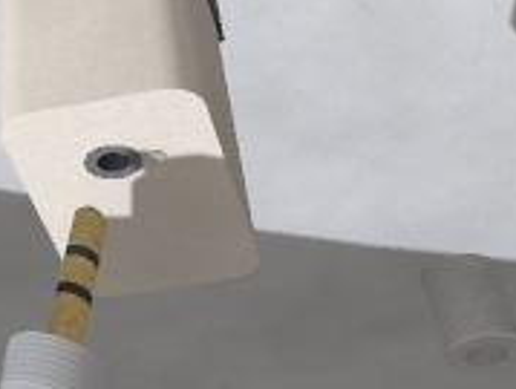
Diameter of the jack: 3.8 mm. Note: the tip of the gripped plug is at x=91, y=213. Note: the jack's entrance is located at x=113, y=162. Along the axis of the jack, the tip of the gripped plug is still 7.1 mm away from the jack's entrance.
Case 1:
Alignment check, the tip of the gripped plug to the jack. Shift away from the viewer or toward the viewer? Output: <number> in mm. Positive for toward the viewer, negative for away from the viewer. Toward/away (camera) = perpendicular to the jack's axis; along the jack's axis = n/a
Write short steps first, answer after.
Tip at x=91, y=213, jack at x=113, y=162
Gap along the axis ≈ 7.1 mm
Pushed straight in, it lands at x=87, y=145
Its miss has a component of 18.1 px toward the viewer
Scale that way ≈ 5.22 px/mm
Offset = 18.1 / 5.22 = 3.5 mm
Answer: -3.5

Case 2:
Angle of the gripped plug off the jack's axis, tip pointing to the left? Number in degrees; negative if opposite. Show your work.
Tip at x=91, y=213
10 mm back along its center line: x=69, y=317
If it were straight, that would be at x=99, y=323
The difference has a component of 29.5 px to the left
At about 10.39 px/mm, that's 29.5 / 10.39 = 2.8 mm
Its rear end leans asin(2.8 / 10) = 16° that way, so its tip points to the right
Answer: -16
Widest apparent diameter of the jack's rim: 34 px
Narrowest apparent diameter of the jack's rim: 19 px
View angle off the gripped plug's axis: 62°
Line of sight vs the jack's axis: 61°
